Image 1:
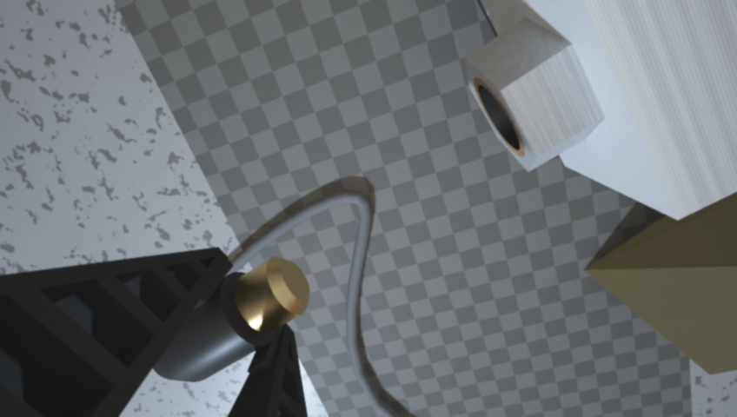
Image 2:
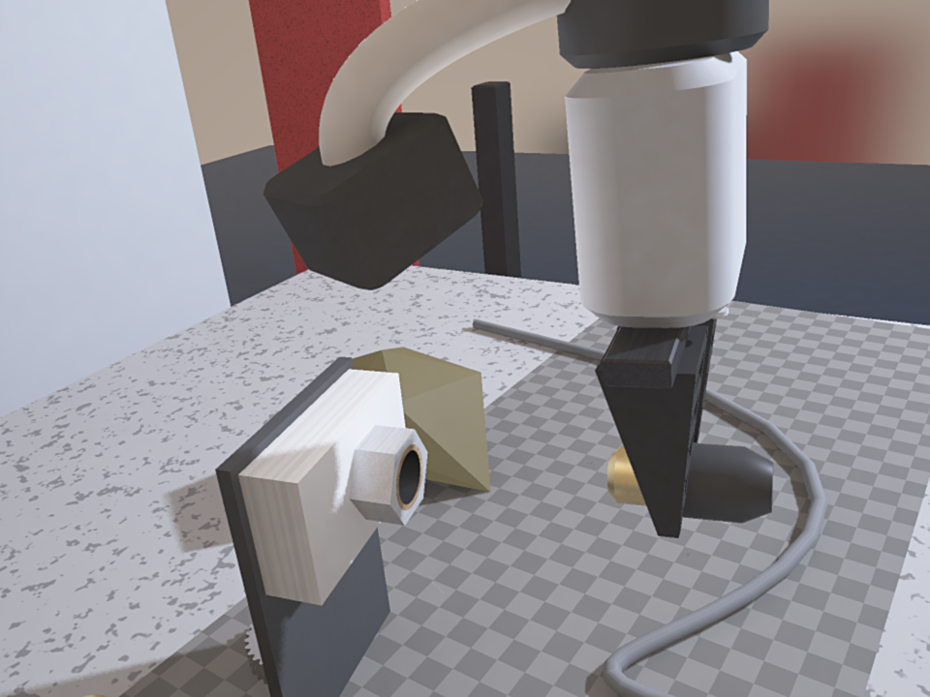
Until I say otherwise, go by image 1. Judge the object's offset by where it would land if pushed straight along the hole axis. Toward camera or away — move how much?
4 mm away from the camera.
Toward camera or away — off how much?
4 mm toward the camera.
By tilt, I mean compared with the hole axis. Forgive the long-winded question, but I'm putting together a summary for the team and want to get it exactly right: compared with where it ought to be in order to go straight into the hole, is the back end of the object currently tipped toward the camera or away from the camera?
Toward
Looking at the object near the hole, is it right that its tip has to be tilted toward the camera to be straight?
Yes
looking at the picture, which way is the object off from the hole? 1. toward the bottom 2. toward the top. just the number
1
